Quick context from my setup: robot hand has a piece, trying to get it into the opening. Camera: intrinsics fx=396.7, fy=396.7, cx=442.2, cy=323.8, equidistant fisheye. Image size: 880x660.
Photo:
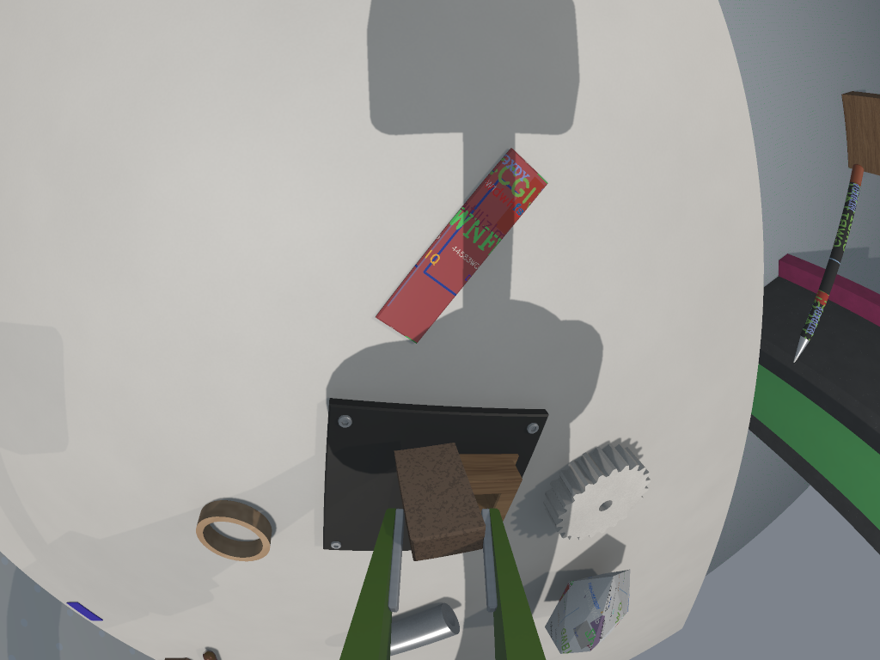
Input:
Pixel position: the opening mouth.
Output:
[472, 505]

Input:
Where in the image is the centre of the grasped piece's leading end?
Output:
[425, 457]

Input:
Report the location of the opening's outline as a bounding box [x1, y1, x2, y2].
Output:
[444, 494, 499, 515]

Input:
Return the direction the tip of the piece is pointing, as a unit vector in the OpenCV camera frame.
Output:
[-0.21, -0.40, 0.89]

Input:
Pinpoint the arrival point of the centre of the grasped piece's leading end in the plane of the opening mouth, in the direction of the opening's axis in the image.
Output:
[424, 455]

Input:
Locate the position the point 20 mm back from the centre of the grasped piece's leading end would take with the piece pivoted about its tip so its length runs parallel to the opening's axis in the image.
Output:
[438, 506]

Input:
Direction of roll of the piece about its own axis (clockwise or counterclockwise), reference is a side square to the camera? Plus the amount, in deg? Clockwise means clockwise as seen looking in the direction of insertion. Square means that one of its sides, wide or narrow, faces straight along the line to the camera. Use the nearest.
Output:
8° clockwise

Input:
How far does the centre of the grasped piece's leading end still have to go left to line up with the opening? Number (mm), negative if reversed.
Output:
-10.1

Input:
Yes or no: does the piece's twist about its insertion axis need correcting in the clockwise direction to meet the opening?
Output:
Yes

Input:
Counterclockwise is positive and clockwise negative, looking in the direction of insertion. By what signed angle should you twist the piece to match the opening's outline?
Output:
-13°

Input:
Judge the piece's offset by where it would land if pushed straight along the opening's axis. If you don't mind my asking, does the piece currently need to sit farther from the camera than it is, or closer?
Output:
farther

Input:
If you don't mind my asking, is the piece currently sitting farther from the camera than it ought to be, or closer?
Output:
closer

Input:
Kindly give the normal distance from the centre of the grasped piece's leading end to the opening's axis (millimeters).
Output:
33.4
